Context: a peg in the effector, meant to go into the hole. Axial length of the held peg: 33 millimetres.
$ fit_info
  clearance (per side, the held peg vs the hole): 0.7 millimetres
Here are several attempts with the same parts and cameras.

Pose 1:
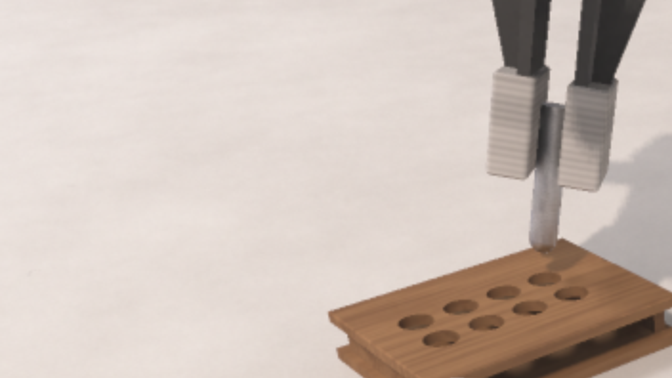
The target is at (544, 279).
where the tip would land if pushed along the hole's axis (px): (545, 279)
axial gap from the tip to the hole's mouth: 6.8 mm

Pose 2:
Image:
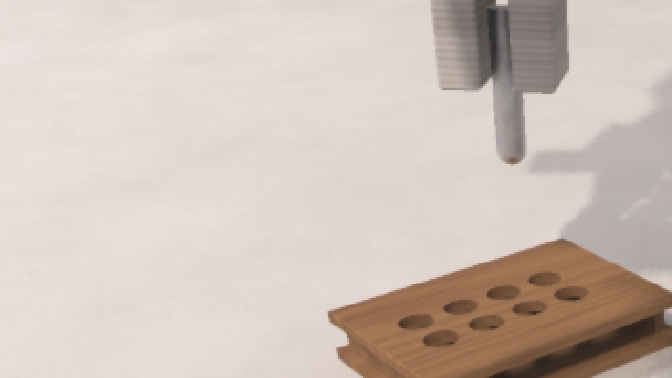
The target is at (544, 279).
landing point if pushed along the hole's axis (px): (526, 272)
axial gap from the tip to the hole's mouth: 26.2 mm

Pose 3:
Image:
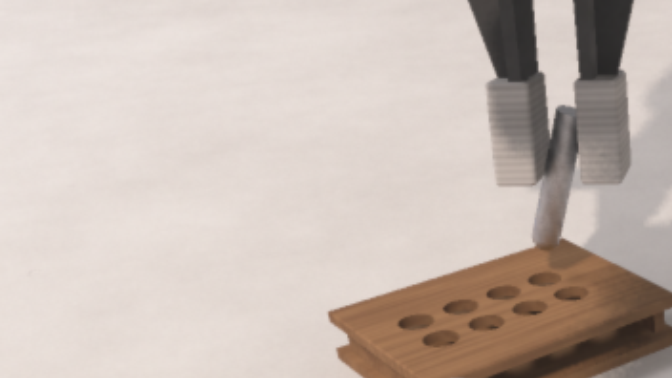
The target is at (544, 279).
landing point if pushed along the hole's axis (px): (546, 275)
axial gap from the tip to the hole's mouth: 6.7 mm

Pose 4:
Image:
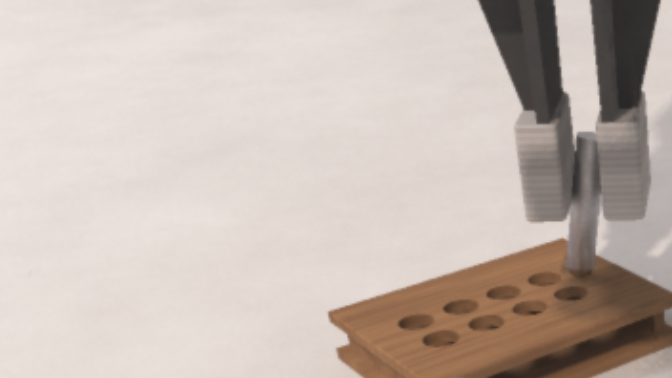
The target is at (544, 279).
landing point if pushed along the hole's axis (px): (579, 277)
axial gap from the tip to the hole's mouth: 0.3 mm

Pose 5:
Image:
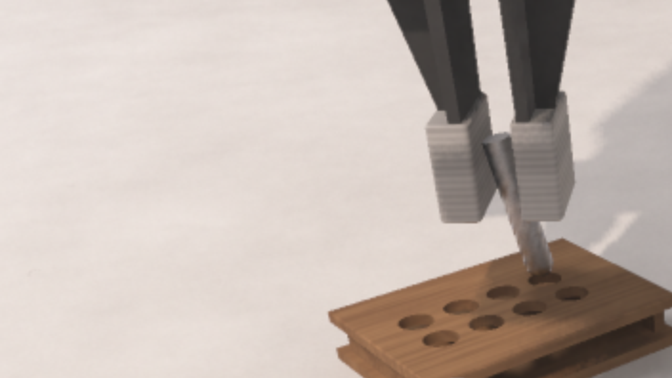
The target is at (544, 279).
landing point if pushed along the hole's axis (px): (544, 281)
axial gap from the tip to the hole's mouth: 1.6 mm

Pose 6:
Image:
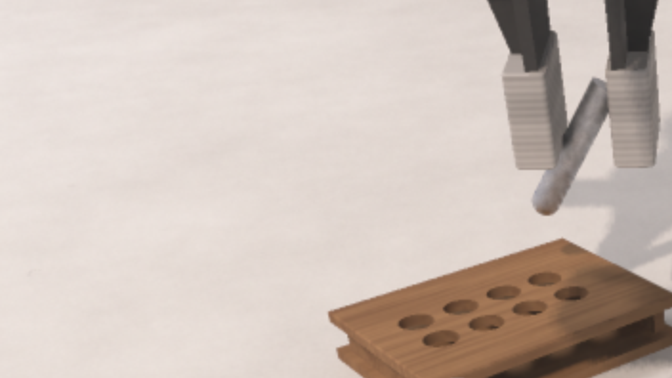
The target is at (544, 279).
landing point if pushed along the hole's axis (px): (547, 271)
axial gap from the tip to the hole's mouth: 14.5 mm

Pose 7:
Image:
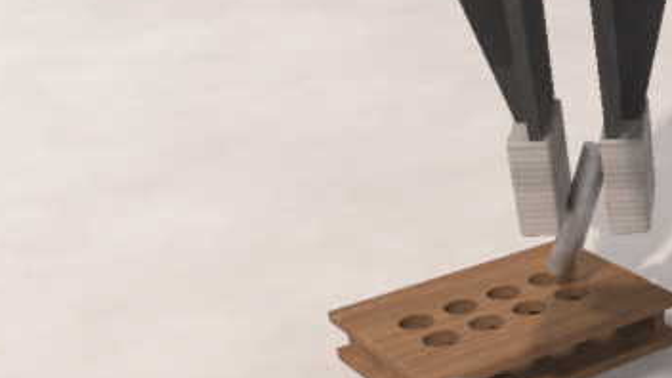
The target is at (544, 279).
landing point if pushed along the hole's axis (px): (557, 282)
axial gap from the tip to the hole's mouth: 0.4 mm

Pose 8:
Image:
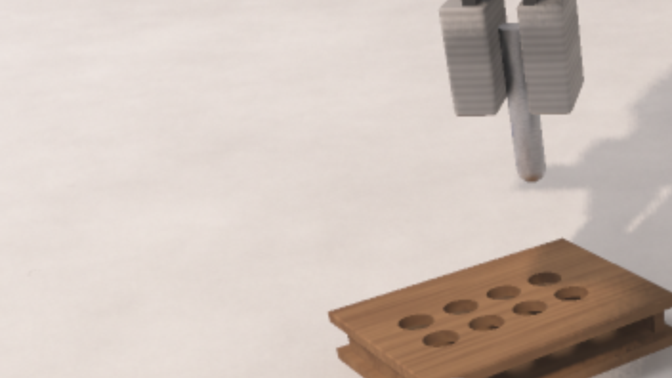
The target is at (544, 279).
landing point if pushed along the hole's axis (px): (544, 279)
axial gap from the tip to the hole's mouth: 23.6 mm
